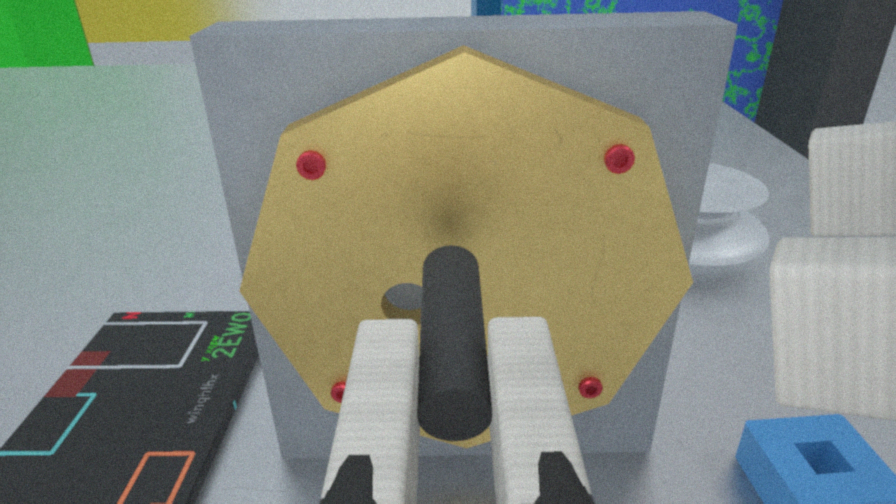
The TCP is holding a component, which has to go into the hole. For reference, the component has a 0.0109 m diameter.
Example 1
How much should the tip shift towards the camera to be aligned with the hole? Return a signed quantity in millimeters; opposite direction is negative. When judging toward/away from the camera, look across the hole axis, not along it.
-15.5
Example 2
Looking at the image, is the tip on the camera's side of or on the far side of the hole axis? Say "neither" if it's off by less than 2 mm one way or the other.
camera's side
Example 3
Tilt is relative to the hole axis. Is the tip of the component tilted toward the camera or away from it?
toward
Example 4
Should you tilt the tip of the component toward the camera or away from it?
away
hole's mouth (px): (407, 305)
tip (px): (450, 268)
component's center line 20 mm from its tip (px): (452, 338)
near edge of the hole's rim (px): (408, 282)
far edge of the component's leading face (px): (449, 291)
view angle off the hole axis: 35 degrees
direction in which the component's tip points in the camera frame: [-0.01, -0.55, 0.83]
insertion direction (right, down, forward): [-0.01, -0.49, 0.87]
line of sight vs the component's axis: 35 degrees
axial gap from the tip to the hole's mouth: 9.5 mm
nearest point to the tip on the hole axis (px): (405, 331)
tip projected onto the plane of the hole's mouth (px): (450, 245)
